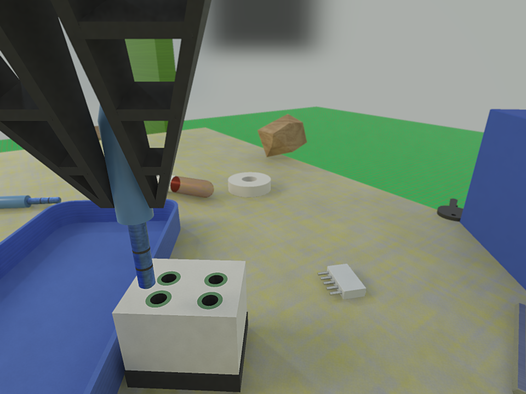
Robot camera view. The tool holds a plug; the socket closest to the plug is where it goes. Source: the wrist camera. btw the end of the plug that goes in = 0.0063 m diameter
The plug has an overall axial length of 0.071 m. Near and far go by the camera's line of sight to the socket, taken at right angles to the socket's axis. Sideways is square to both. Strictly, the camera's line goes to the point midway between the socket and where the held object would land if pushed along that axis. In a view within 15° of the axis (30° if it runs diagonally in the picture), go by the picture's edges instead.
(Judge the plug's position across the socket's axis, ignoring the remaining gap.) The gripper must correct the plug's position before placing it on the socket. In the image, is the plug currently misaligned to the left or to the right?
To the left

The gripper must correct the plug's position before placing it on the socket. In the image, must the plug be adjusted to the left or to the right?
To the right

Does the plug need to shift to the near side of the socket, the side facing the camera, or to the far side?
far
